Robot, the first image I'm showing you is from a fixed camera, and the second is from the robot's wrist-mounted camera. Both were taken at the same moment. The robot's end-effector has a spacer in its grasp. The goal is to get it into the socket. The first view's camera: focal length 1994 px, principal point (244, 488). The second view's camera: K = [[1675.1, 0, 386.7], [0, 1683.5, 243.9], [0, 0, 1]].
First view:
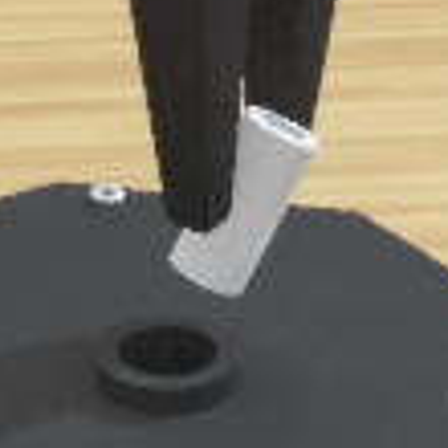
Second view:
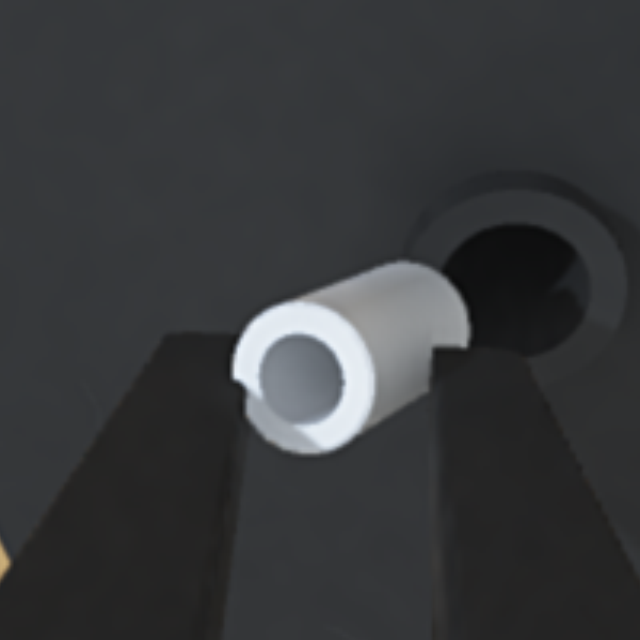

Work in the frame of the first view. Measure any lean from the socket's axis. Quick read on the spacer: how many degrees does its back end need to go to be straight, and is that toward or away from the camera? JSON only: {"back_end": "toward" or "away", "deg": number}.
{"back_end": "toward", "deg": 9}
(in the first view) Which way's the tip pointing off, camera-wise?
Toward the camera.
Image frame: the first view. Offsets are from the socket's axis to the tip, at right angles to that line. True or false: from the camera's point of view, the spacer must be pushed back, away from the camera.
False
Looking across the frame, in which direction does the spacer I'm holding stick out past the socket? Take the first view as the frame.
To the right.
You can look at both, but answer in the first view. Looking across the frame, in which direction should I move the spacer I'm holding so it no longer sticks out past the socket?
To the left.
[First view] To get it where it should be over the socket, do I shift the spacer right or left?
left
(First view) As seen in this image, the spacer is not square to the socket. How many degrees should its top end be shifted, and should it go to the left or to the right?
26 degrees, to the left
